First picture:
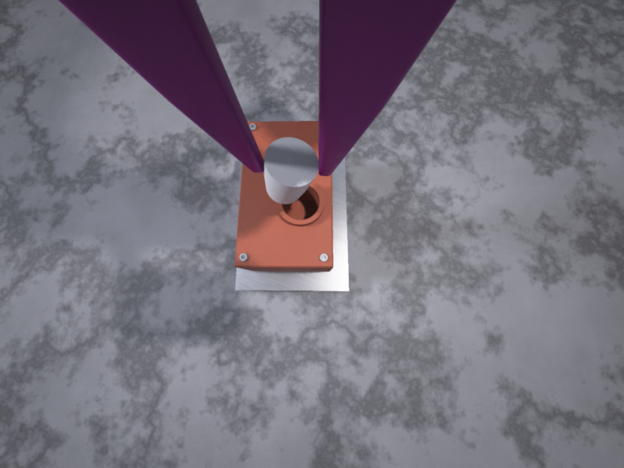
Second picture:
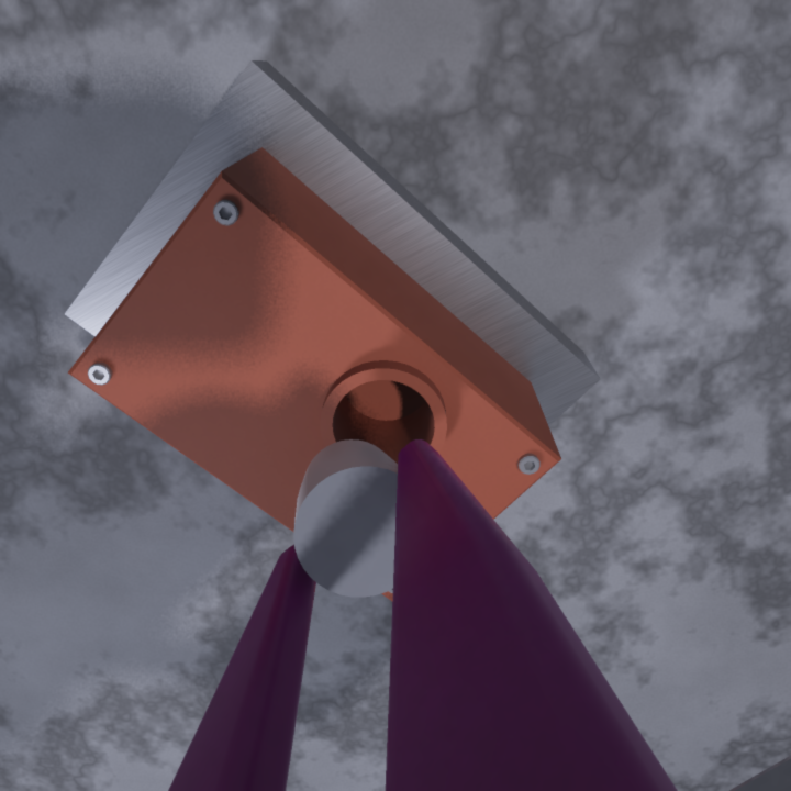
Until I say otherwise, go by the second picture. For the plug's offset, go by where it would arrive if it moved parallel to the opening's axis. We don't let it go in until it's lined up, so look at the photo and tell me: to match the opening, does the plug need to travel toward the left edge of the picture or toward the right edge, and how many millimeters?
Toward the right edge, 6 mm

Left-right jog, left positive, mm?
-6 mm

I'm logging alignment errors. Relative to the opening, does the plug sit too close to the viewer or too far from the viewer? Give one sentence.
It sits too far from the viewer.

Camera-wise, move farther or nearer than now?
Nearer

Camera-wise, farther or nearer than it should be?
Farther

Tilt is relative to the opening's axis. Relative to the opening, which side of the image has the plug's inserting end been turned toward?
Left

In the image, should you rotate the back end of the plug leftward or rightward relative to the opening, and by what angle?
Leftward, 8°

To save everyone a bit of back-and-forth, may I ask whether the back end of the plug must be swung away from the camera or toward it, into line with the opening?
Away
